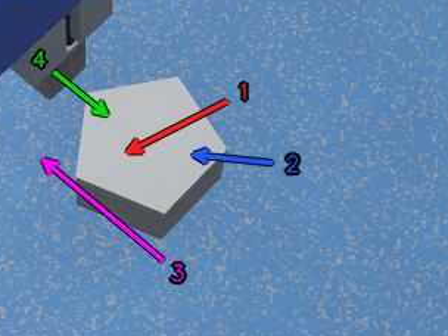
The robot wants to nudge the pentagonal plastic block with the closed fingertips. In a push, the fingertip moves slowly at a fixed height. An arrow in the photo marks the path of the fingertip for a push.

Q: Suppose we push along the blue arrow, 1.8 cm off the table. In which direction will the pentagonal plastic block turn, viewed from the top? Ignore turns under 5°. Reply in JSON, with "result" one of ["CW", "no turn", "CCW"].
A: {"result": "no turn"}

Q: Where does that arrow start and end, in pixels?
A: From (271, 162) to (194, 154)
